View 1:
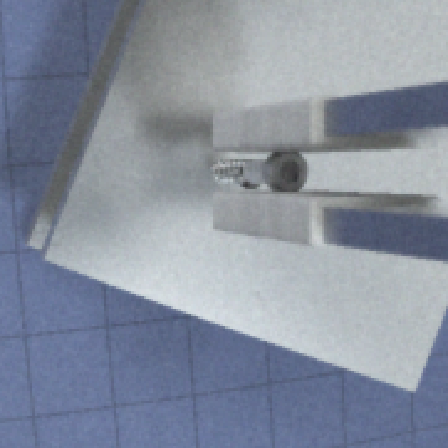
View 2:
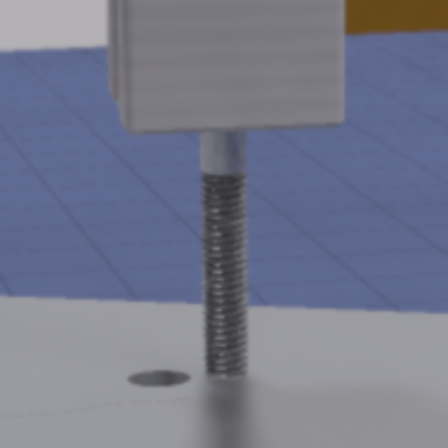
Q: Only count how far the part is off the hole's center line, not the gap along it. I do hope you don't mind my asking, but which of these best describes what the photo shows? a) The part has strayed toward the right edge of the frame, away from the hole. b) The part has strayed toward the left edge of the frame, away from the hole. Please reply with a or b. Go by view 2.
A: a

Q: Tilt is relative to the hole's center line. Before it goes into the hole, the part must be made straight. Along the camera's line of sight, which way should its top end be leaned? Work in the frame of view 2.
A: Away from the camera

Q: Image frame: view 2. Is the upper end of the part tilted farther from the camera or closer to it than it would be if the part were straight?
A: closer
